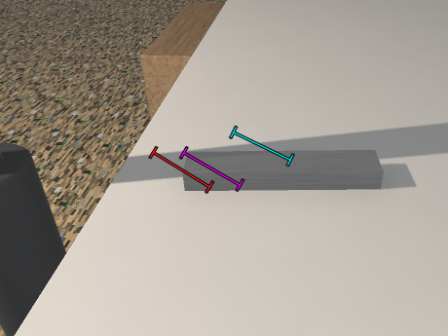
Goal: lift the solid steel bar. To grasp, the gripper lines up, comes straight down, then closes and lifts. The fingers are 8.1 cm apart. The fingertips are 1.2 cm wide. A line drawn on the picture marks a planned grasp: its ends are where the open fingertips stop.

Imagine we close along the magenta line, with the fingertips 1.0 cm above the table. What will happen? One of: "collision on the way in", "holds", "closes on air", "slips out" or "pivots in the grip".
pivots in the grip
